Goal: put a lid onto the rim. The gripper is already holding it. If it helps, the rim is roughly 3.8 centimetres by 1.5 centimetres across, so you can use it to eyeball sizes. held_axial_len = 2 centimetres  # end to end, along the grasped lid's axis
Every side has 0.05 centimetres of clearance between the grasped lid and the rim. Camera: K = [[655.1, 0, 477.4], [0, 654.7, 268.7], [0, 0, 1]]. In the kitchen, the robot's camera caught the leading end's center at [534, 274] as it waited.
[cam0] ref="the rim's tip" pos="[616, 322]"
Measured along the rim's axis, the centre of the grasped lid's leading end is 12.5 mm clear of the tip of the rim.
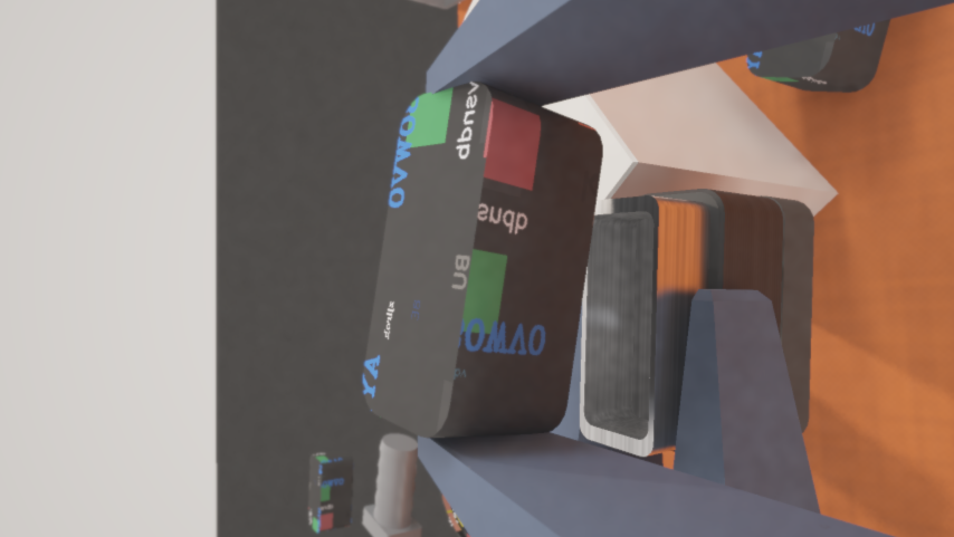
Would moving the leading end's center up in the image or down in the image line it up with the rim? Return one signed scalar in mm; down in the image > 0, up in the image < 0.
+7.4
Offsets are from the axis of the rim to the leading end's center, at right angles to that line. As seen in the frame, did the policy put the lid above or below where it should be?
Above
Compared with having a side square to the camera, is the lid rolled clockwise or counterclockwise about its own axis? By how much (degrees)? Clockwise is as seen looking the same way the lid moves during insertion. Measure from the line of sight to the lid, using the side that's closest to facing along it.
2° counterclockwise
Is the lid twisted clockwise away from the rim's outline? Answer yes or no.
Yes
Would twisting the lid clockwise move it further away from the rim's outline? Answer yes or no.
Yes
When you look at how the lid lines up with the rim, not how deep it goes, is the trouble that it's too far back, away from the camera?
Yes
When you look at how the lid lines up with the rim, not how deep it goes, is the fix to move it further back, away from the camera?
No
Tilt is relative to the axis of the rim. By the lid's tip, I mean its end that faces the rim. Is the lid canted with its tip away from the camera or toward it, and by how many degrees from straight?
Tip away from the camera, 4°
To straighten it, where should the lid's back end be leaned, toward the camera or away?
It should be leaned away from the camera.
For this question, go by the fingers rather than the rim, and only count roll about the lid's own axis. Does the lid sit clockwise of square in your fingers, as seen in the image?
Yes
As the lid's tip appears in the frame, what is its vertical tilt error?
Tip tilted down
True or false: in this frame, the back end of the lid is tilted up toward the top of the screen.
True
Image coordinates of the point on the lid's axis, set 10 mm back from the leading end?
[481, 265]
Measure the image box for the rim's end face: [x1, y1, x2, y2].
[579, 194, 659, 460]
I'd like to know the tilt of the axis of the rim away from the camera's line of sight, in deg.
43
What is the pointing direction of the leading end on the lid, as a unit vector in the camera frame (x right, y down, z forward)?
[0.77, 0.13, 0.62]
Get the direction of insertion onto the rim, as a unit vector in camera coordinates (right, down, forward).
[0.82, 0.02, 0.57]
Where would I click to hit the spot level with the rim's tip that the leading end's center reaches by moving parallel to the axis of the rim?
[595, 275]
